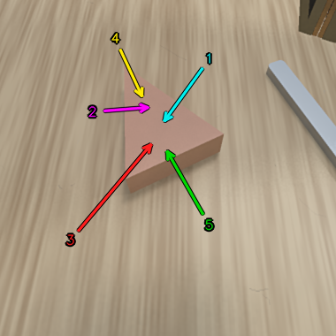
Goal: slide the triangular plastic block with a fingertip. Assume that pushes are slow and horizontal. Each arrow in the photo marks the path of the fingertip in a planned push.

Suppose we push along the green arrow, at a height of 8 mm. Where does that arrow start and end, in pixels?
From (202, 213) to (167, 151)

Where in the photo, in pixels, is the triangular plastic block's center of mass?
(158, 131)

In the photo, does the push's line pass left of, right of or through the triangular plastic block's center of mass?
Through it

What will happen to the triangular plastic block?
It slides along with almost no turn.
